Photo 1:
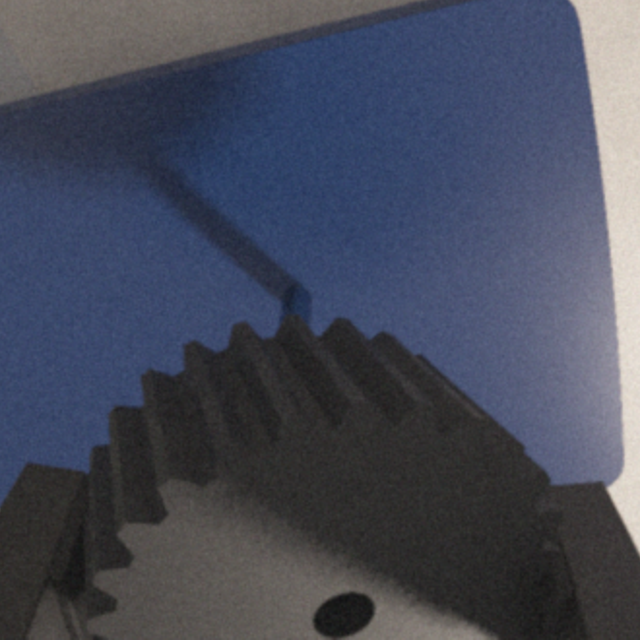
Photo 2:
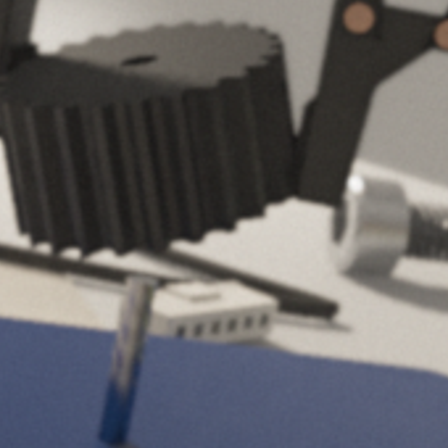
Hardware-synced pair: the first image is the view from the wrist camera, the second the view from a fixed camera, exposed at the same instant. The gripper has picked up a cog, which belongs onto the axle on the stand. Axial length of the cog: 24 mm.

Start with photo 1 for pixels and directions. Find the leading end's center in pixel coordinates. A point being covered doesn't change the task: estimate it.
(285, 495)
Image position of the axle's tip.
(288, 405)
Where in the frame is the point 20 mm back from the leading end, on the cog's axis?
(332, 592)
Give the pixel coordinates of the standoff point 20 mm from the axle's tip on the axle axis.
(279, 515)
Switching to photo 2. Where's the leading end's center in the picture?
(160, 195)
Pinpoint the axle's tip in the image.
(143, 279)
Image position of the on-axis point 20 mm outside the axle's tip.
(166, 161)
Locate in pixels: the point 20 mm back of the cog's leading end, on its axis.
(142, 82)
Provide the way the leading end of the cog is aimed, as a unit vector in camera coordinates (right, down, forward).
[0.12, 0.97, 0.20]
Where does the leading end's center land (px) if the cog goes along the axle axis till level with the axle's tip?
(145, 275)
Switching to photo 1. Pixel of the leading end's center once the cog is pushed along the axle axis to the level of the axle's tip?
(291, 423)
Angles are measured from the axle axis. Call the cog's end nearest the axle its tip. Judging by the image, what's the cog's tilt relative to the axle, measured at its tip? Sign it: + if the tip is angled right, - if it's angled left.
-15.7°
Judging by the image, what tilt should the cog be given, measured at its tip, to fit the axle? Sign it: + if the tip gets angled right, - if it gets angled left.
15.7°
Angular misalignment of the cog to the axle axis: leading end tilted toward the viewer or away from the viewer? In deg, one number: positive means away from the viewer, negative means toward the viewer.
15.6
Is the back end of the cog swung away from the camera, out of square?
No
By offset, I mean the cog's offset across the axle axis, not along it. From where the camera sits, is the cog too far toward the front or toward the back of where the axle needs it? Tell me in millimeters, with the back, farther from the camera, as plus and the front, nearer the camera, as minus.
+3 mm
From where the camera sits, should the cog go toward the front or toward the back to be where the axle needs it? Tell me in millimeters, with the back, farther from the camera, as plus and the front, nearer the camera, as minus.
-3 mm
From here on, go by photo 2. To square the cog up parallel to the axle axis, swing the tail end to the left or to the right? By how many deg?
Right, 18.7°
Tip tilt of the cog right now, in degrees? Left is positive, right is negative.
-18.7°
